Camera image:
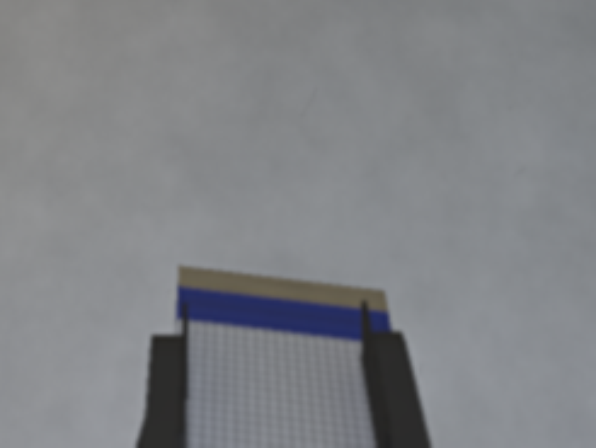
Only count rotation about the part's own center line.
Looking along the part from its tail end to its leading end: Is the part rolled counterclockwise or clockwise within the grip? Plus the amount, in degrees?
9° clockwise
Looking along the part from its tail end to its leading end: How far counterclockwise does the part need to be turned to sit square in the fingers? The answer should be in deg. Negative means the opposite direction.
9
